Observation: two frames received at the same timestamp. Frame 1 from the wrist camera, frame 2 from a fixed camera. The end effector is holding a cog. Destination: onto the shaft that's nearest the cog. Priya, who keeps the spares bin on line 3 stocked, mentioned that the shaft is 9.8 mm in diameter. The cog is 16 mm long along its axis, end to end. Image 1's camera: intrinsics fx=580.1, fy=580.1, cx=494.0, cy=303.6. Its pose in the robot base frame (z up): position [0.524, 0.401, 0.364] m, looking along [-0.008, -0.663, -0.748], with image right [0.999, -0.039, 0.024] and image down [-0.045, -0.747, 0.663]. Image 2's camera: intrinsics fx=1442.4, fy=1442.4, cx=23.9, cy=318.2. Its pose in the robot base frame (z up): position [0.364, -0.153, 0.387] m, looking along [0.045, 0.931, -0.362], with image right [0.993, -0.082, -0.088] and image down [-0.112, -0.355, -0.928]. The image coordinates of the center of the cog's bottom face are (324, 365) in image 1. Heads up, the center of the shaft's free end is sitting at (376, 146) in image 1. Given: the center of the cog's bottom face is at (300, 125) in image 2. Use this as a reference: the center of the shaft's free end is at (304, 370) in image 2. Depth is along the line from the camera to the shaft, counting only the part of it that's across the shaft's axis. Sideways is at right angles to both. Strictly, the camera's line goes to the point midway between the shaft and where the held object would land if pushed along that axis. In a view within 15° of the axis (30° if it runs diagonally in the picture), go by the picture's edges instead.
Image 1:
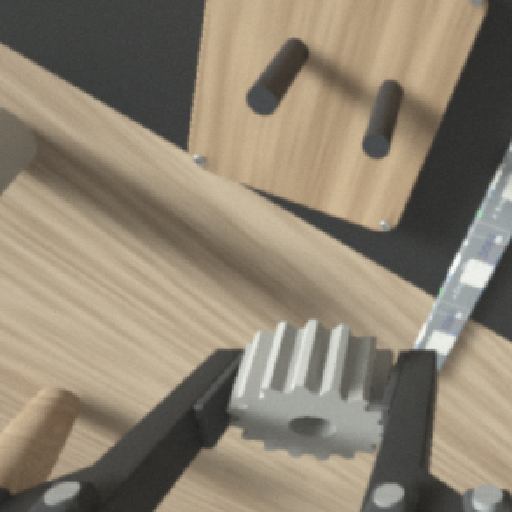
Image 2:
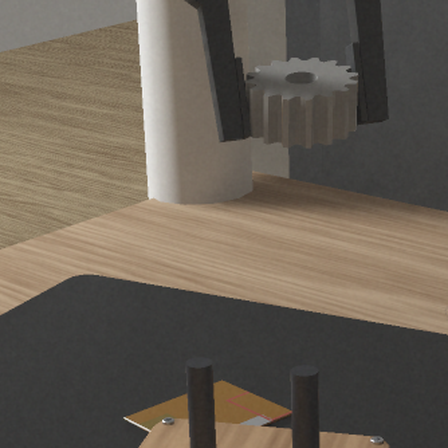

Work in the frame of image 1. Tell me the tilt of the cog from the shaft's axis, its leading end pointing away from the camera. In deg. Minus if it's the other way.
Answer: -9
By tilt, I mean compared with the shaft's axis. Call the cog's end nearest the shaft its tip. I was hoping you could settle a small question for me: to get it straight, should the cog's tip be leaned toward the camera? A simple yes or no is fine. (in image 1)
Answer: No
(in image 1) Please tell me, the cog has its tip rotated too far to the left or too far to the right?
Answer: Too far to the left.
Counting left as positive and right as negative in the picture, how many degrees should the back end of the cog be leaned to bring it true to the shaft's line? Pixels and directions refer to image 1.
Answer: 3°
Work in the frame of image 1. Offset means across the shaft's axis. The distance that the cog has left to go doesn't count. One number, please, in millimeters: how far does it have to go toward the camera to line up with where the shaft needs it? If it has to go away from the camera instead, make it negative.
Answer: +10.9 mm
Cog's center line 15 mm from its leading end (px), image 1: (313, 421)
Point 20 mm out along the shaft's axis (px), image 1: (368, 175)
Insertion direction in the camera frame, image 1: [-0.02, -0.66, 0.75]
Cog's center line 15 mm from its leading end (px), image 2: (301, 81)
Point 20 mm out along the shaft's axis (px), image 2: (303, 318)
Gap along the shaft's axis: 92.2 mm
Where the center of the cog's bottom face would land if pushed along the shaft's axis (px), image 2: (305, 383)
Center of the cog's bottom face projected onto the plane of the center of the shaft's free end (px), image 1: (374, 174)
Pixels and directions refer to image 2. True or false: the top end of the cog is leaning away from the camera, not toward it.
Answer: False
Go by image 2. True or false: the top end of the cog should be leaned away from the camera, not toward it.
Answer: True
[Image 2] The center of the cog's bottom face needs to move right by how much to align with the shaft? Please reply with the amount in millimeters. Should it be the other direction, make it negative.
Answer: -0.4
